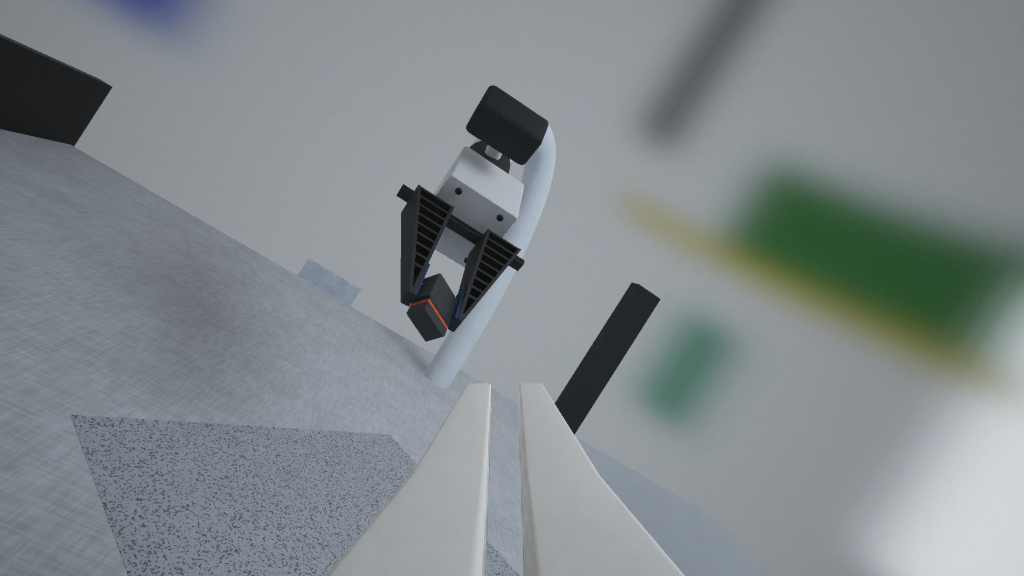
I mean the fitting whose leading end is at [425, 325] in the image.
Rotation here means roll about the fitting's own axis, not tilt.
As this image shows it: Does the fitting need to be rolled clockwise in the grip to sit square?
no
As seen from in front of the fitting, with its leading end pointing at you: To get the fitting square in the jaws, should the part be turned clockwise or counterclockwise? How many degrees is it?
30 degrees counterclockwise
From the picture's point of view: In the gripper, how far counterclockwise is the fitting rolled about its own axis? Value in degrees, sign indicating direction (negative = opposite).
-30
